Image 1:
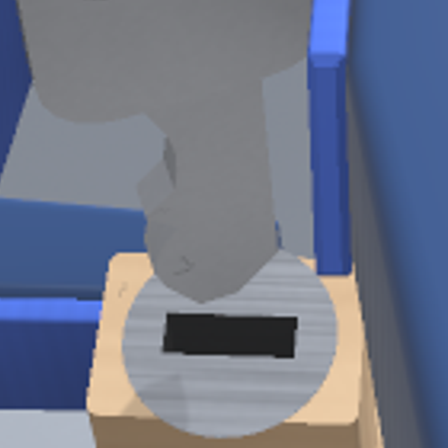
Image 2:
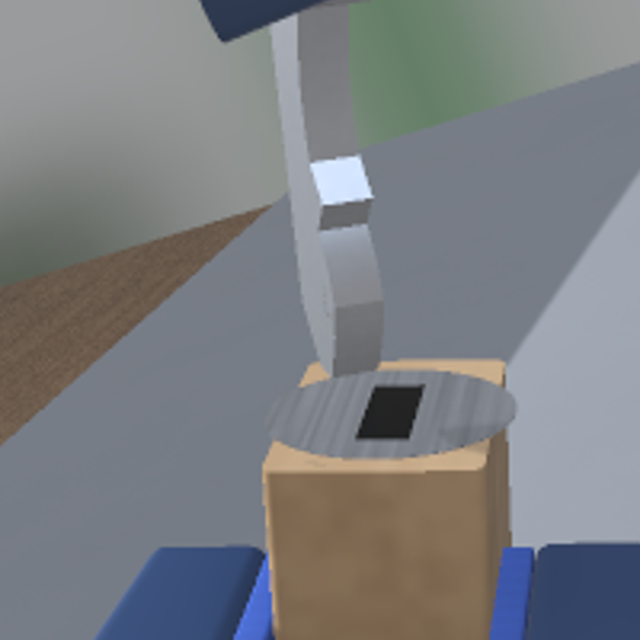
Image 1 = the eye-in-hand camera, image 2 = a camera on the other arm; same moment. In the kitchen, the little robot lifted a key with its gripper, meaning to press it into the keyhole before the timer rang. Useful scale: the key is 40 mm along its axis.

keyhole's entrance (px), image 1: (230, 335)
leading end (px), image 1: (213, 281)
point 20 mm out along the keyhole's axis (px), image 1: (205, 163)
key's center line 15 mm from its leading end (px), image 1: (195, 141)
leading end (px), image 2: (349, 367)
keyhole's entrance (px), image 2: (391, 412)
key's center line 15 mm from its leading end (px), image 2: (321, 111)
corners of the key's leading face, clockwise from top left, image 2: (320, 365), (367, 356), (379, 369), (331, 378)
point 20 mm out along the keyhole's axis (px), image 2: (373, 73)
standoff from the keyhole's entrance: 3.2 mm
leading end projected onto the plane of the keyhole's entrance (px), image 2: (352, 419)
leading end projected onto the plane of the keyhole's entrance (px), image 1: (216, 307)
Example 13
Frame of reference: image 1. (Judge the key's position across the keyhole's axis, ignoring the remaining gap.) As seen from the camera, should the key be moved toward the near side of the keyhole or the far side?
near
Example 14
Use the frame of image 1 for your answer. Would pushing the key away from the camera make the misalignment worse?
Yes
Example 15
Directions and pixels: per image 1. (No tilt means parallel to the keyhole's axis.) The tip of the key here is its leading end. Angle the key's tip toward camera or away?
away
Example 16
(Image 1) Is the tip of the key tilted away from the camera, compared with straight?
No
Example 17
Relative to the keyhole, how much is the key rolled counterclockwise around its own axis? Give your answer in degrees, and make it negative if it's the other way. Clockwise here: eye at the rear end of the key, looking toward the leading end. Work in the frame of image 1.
22
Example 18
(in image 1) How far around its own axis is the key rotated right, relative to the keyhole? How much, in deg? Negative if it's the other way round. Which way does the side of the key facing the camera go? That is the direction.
22
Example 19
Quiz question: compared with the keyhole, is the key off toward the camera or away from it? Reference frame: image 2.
Toward it
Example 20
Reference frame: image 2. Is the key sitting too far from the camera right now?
No
